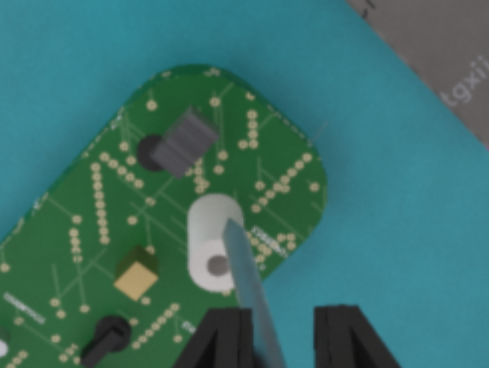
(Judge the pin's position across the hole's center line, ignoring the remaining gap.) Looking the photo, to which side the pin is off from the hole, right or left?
Right
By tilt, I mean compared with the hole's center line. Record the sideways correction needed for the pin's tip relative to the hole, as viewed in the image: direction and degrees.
Right, 5°
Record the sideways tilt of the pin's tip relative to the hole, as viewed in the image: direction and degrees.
Left, 5°
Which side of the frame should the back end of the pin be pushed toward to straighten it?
Left
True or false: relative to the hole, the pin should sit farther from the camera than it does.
True
